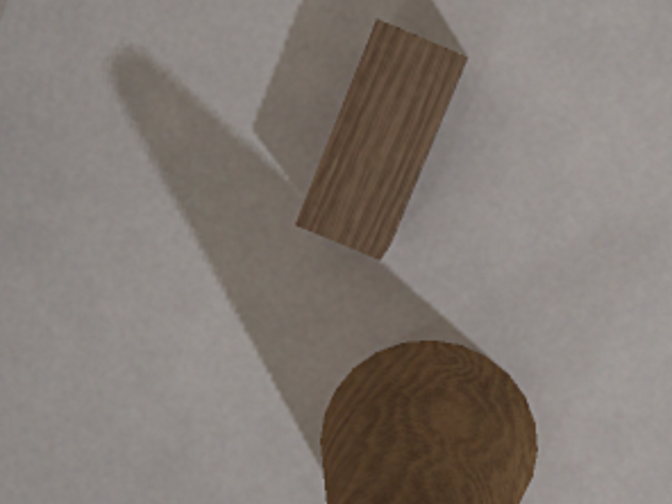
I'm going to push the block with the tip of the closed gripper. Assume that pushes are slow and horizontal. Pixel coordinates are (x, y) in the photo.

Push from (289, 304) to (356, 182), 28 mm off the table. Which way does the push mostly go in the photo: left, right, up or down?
up

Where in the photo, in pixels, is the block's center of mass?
(384, 138)

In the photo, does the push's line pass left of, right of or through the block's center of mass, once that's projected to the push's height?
Through it

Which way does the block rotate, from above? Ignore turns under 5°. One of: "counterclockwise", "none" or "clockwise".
none
